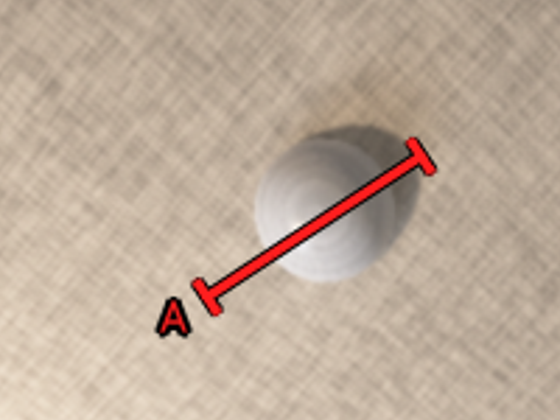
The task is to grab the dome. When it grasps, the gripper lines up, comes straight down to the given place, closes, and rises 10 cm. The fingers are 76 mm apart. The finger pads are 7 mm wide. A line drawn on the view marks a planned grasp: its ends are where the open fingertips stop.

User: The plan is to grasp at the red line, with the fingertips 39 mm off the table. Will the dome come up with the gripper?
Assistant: No.
